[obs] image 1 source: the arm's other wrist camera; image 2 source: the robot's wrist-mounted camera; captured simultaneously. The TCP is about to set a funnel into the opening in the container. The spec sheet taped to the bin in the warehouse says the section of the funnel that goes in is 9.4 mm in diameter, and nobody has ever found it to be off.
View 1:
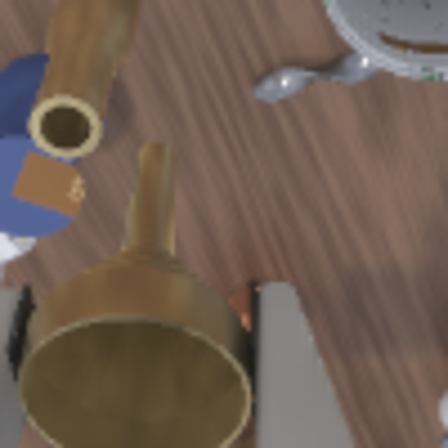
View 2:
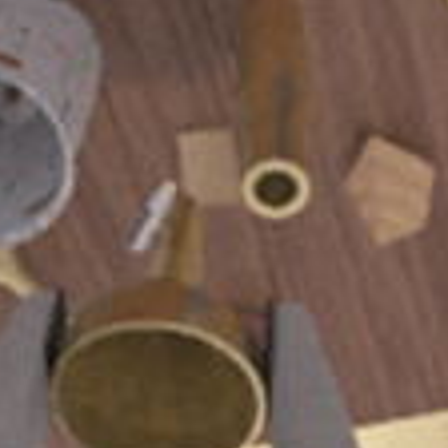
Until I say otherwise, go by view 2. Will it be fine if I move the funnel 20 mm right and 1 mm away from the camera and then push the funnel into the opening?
Yes. It's already straight, so go ahead.
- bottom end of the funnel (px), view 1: (157, 157)
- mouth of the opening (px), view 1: (65, 128)
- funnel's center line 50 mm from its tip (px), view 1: (139, 341)
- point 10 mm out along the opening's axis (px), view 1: (58, 154)
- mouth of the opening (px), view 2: (275, 189)
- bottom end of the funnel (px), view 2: (185, 208)
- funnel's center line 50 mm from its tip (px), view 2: (163, 357)
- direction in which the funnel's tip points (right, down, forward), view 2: [0.03, -0.59, 0.81]
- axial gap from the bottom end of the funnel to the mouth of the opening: 11 mm
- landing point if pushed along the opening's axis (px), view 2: (188, 182)
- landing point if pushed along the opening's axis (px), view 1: (161, 127)
